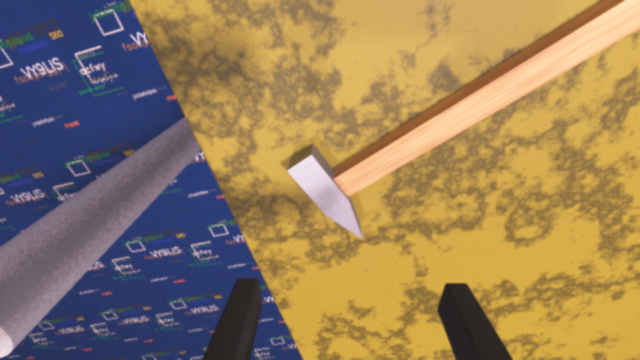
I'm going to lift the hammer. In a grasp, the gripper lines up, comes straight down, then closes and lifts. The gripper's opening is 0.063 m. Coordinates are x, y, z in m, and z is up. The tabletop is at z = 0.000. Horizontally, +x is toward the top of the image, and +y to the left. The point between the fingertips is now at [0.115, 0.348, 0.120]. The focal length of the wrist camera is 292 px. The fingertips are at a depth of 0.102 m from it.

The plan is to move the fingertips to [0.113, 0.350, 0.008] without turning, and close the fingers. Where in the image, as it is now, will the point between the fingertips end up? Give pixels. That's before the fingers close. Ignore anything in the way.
[335, 161]

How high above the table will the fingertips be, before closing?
0.008 m

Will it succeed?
No
